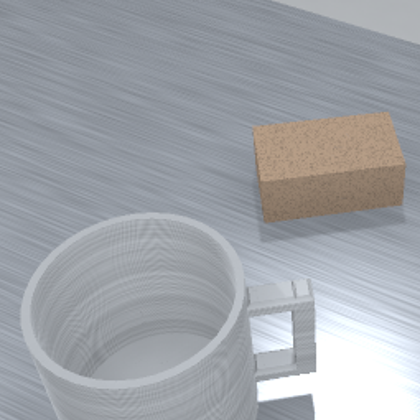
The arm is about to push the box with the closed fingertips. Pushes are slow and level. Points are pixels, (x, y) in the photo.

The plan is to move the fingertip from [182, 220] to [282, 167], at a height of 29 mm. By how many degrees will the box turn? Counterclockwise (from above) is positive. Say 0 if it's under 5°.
0
